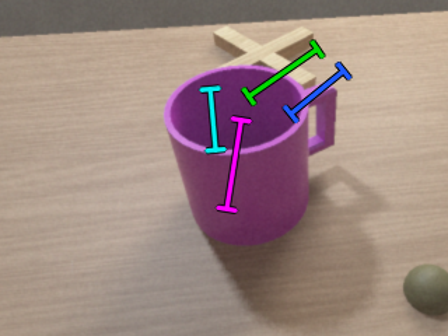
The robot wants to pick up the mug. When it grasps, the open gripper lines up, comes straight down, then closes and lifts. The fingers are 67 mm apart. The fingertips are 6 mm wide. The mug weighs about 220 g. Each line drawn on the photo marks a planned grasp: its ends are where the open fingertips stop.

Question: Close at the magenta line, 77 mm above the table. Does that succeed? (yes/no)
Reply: yes
